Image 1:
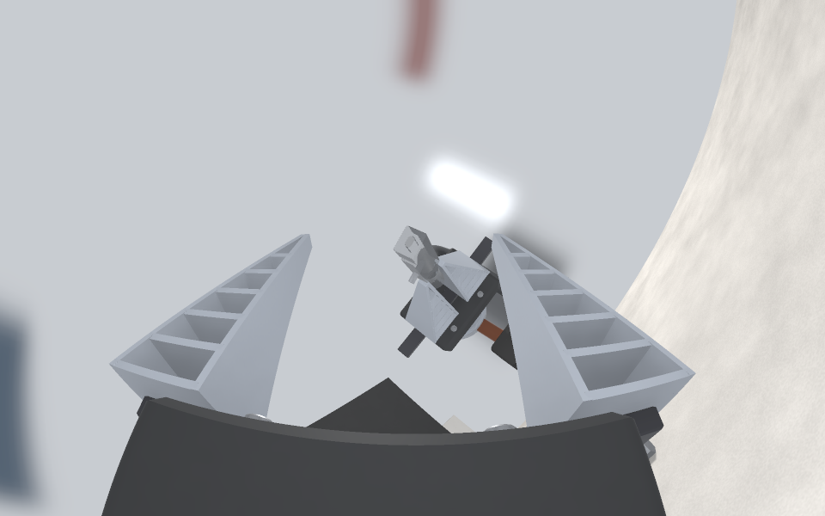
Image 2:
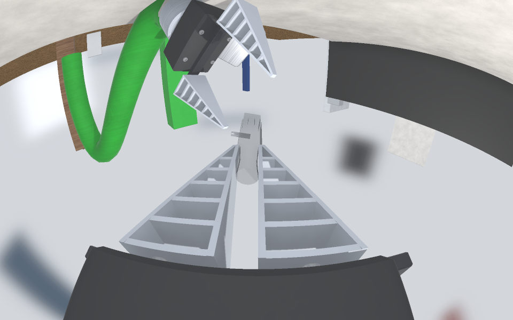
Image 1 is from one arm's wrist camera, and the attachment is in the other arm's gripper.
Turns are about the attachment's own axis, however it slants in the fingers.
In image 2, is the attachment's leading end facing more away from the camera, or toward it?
Away
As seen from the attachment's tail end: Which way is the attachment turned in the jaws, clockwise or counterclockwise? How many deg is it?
Clockwise, 10°
